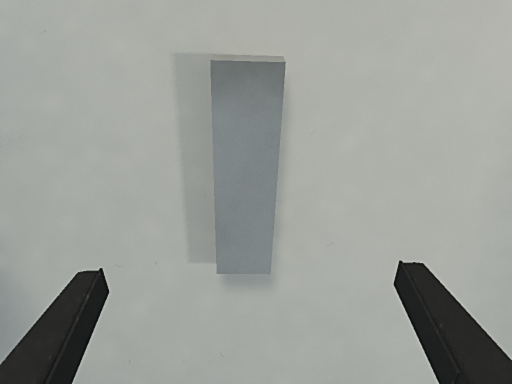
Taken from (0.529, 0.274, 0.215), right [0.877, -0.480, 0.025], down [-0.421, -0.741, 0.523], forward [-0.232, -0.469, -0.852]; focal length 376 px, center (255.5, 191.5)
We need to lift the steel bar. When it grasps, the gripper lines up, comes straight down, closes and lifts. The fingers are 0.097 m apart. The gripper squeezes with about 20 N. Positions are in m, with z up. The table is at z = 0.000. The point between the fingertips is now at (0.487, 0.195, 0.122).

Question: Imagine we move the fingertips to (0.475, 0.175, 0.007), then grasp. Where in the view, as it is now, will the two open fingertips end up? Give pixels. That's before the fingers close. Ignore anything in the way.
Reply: (169, 174) and (323, 170)

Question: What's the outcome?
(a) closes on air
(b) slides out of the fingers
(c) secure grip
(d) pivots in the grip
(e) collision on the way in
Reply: c

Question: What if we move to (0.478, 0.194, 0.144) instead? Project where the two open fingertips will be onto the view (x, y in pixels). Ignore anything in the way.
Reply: (59, 348) and (391, 338)

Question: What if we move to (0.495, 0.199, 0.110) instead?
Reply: (127, 240) and (402, 233)

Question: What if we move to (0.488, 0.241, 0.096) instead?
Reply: (40, 135) and (328, 129)

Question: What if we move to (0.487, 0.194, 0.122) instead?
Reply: (107, 280) and (396, 273)

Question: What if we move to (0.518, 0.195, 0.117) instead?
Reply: (185, 233) and (478, 226)

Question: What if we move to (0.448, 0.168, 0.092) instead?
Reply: (98, 300) and (309, 295)

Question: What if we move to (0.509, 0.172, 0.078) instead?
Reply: (210, 223) and (424, 218)
